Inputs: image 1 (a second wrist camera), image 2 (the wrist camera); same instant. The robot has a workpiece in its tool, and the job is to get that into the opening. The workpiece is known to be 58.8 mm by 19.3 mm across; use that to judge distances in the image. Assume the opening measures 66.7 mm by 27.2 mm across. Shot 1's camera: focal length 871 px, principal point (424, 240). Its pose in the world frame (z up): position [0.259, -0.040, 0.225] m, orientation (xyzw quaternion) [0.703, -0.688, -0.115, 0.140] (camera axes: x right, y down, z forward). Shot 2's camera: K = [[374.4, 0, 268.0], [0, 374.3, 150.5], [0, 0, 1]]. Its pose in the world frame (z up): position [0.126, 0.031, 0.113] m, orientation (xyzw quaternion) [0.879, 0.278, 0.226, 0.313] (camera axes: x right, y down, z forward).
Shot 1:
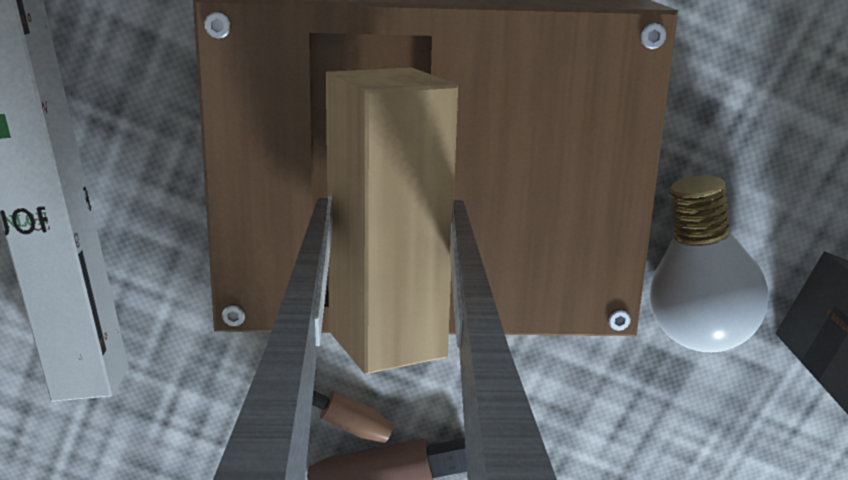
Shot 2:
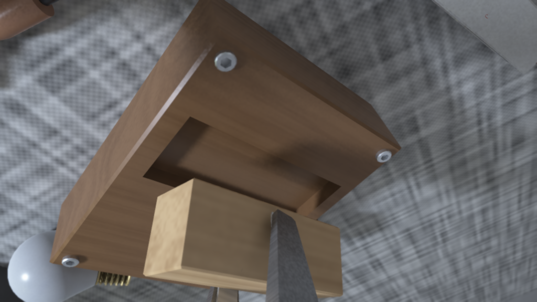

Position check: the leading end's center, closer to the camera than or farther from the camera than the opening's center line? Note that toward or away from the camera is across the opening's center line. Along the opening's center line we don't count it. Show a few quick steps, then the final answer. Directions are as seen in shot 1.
Shot 1: leading end at (368, 203), opening at (369, 178)
Shot 2: leading end at (256, 212), opening at (252, 182)
Let g be the gap along the axis, d the offset away from shot 1's camera, and s the offset to the right in shot 1
s ≈ 0.1 mm
In shot 1 it looks 5.3 mm out along the axis: 0.29 g + 0.96 d = 5.3
In shot 2 it looks 9.6 mm out along the axis: 0.76 g - 0.52 d + 0.39 s = 9.6
Solving: g = 13.6 mm, d = 1.4 mm
So: Farther
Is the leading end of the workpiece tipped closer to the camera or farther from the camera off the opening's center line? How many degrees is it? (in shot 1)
3 deg farther
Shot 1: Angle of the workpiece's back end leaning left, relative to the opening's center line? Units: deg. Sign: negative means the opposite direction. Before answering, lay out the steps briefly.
Leading end at (368, 203)
20 mm back along its center line: (405, 231)
If it were straight, that would be at (365, 234)
The difference has a component of 40.0 px right
At about 4.99 px/mm, that's 40.0 / 4.99 = 8.0 mm
Its back end leans asin(8.0 / 20) = 24° that way, so its leading end points left
So: -24
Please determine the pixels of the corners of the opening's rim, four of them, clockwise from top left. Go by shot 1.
(308, 32), (432, 35), (423, 308), (314, 307)
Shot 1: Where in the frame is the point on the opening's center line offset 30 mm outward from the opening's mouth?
(365, 221)
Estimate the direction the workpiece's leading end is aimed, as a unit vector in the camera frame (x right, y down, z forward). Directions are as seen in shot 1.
[-0.43, -0.32, 0.84]
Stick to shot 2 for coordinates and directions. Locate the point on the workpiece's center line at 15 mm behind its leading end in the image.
(254, 260)
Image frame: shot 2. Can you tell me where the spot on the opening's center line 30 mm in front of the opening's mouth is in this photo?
(272, 258)
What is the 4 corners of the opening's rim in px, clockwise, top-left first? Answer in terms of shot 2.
(190, 116), (341, 186), (294, 226), (142, 176)
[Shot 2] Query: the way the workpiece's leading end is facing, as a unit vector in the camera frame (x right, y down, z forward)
[0.04, -0.89, 0.46]
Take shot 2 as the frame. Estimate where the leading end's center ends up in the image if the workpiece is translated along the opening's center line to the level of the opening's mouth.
(248, 180)
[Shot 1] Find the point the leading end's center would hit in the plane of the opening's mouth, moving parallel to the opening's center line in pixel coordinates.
(369, 184)
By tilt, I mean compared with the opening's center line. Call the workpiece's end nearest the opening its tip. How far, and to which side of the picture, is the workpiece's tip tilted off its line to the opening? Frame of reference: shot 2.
17° to the right
